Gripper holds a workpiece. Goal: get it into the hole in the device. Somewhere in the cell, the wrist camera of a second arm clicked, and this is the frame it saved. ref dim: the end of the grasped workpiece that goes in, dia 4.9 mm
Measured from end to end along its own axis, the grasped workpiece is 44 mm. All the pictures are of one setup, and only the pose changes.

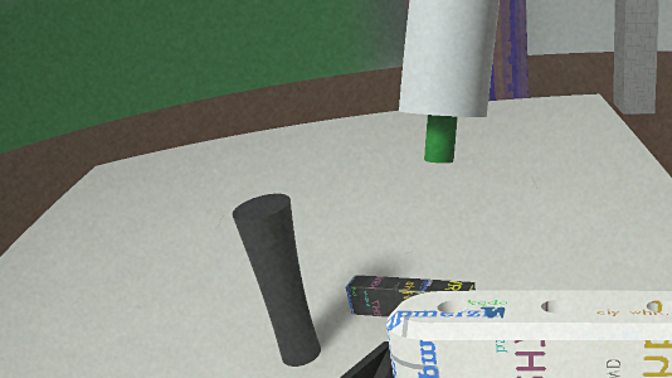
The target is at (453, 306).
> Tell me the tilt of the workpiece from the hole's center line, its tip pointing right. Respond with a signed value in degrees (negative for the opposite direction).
-7
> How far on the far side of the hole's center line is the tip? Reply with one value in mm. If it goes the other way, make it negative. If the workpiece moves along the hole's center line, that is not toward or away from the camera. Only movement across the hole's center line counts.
6.4

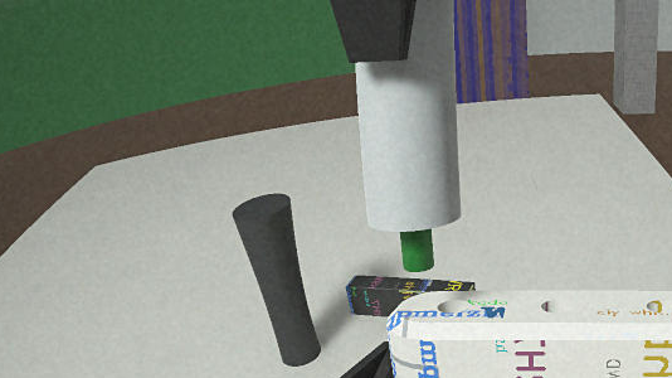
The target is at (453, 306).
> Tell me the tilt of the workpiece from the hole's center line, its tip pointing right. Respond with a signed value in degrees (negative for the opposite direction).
0
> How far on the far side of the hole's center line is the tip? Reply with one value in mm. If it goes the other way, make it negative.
-3.5

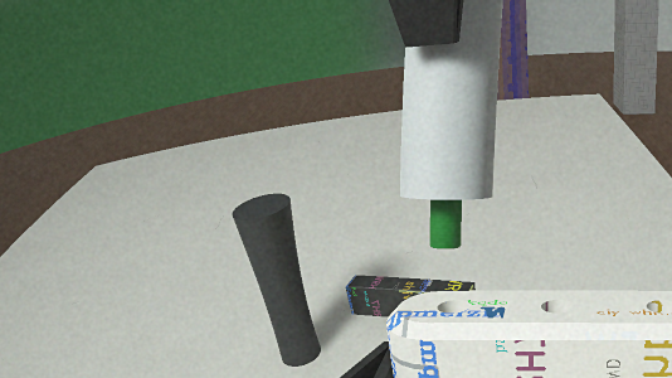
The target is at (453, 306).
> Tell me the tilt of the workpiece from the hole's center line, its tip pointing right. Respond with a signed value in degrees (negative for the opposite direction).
-5
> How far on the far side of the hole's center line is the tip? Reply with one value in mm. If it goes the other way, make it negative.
-2.9

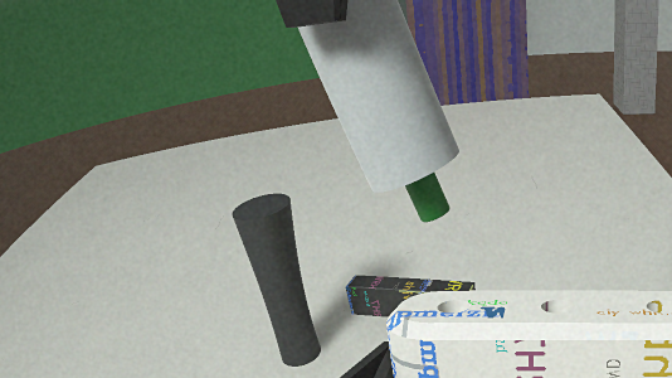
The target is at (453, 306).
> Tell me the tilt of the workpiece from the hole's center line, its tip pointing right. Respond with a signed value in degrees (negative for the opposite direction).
19
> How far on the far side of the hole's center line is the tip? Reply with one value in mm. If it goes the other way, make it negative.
-2.7
